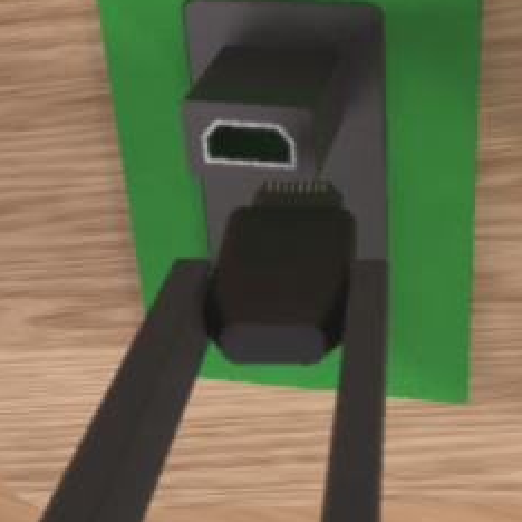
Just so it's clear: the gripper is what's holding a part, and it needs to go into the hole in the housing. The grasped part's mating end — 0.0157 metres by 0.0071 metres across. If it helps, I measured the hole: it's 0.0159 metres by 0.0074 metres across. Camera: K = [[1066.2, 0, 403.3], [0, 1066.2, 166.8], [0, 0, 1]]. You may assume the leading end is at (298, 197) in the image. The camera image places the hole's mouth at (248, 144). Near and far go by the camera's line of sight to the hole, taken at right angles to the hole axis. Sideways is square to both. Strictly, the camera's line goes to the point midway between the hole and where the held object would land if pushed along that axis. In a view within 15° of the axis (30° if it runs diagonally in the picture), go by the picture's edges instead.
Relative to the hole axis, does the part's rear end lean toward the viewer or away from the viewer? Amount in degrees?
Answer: toward, 4°
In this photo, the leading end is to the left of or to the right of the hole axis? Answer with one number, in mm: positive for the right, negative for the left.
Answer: 12.4
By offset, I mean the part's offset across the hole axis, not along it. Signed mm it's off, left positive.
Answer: -12.4 mm
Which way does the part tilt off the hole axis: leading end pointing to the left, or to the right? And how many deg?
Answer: left, 7°
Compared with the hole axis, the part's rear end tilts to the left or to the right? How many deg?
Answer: right, 7°
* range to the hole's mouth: 19.9 cm
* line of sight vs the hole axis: 33°
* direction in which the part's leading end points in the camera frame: [0.01, -0.49, 0.87]
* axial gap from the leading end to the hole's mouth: 9.5 mm
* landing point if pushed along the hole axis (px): (310, 170)
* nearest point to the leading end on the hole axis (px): (233, 169)
